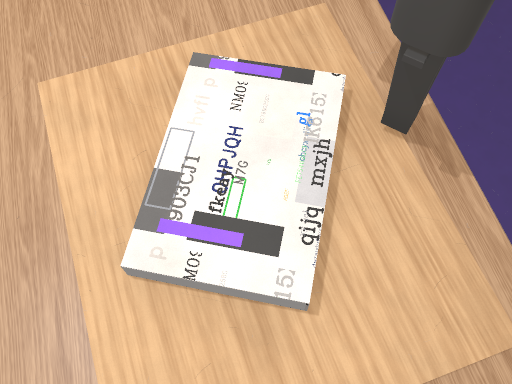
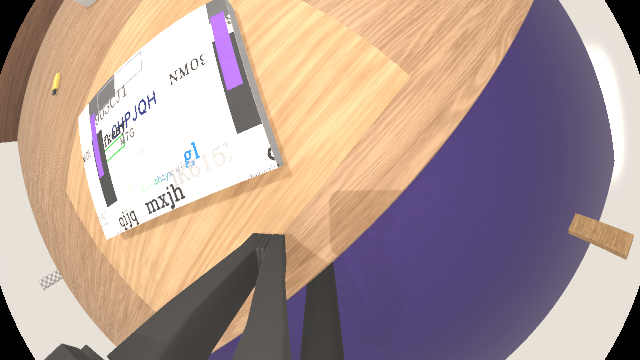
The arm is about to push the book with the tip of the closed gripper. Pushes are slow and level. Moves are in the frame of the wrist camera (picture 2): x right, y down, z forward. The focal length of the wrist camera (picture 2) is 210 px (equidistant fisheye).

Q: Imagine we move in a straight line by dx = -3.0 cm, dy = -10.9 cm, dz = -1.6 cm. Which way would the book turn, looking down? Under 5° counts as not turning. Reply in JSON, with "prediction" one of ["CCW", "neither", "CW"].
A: {"prediction": "CCW"}

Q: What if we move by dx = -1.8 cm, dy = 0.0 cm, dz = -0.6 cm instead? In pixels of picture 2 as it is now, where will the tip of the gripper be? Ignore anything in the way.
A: (242, 250)
